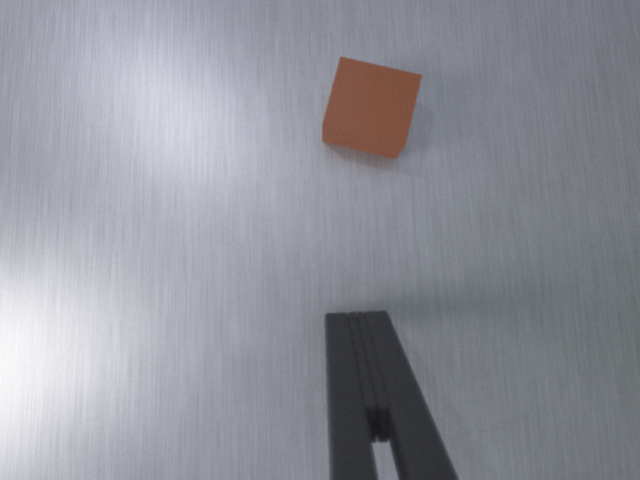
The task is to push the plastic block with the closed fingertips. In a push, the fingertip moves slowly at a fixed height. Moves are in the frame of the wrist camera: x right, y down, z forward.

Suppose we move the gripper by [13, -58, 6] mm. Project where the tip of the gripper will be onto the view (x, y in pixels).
[395, 137]

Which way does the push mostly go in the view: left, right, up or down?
up

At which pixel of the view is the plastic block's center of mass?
[369, 110]

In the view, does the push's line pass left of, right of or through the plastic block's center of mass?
Right of it

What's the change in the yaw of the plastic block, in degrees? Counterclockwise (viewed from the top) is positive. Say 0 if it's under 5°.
19
